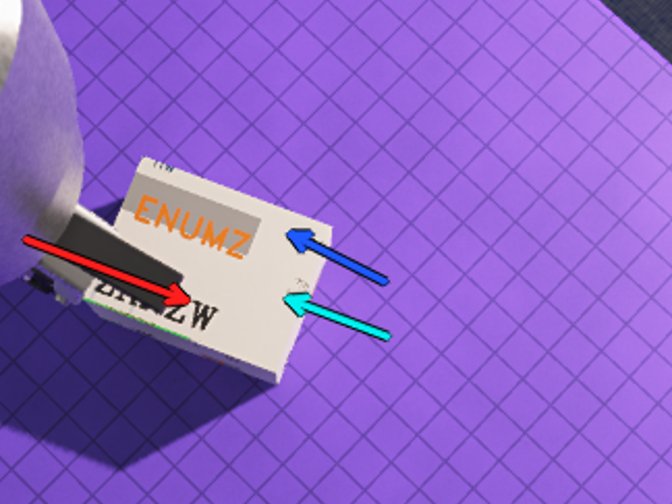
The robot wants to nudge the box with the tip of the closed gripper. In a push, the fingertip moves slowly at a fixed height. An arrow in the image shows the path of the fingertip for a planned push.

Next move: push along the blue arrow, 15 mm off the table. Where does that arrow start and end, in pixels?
From (384, 281) to (291, 234)

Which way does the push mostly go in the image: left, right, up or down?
left

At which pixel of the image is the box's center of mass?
(212, 274)

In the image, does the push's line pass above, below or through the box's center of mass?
Above it

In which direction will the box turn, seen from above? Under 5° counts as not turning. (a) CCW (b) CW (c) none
a
